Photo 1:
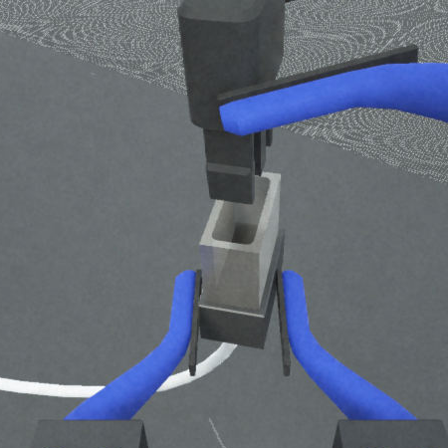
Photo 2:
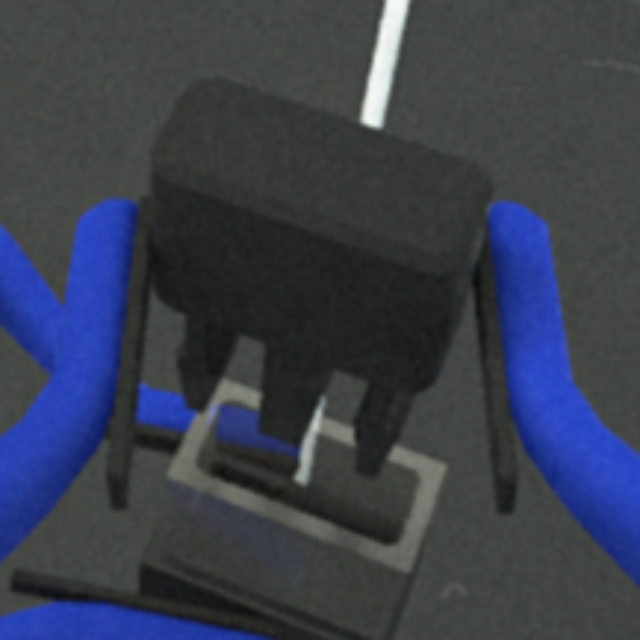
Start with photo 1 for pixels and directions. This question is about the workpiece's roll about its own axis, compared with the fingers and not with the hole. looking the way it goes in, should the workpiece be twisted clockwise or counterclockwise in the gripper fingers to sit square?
counterclockwise

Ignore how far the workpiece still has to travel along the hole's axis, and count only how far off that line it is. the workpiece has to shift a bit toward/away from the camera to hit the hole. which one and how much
away, 2.6 mm

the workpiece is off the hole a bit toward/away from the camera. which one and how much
toward, 2.6 mm

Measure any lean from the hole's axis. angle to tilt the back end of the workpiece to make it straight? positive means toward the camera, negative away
-3°

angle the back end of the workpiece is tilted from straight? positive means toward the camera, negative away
+3°

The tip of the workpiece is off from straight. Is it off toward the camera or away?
away
